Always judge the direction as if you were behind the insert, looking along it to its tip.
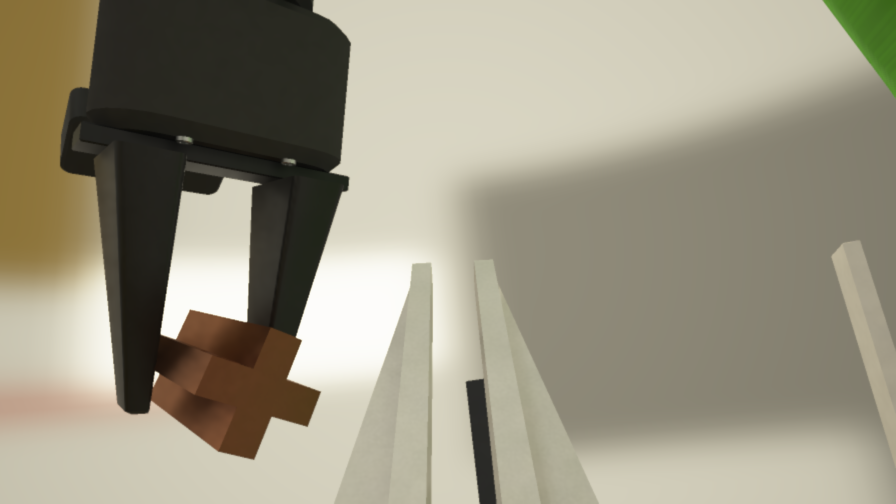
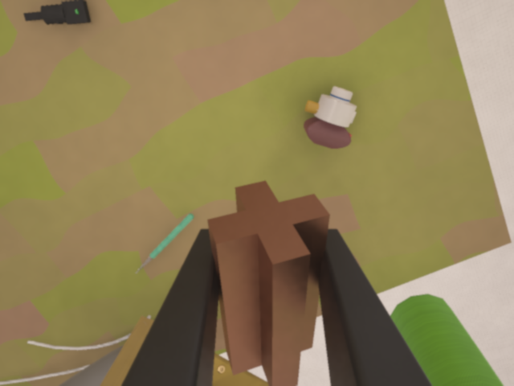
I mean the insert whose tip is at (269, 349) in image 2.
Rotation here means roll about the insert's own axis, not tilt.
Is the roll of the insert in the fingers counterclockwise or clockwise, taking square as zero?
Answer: counterclockwise
